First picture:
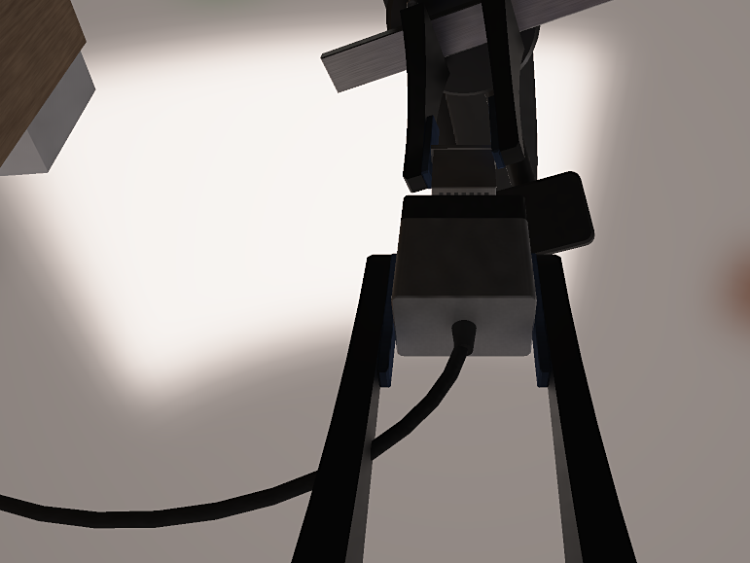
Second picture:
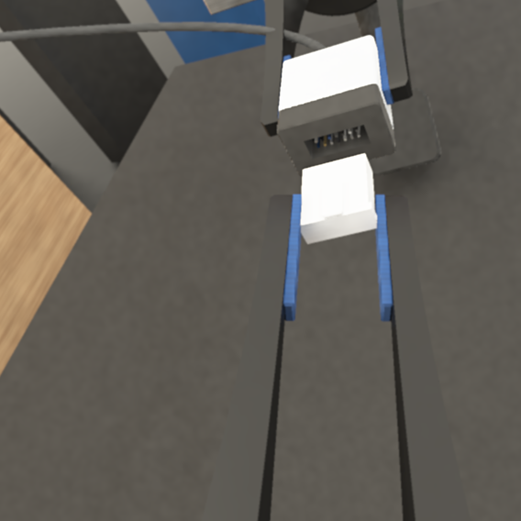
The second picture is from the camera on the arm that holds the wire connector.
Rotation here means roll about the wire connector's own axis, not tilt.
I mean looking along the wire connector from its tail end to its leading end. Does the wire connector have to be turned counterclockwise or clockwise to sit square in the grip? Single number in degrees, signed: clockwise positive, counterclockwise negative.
19
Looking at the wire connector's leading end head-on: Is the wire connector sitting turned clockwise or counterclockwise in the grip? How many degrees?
Clockwise, 19°
